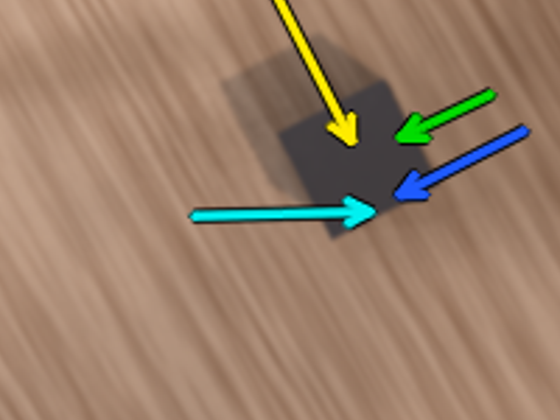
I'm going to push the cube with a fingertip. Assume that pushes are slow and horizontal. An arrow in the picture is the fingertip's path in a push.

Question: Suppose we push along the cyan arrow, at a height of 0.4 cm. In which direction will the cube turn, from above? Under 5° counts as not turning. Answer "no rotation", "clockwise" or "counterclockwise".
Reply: counterclockwise
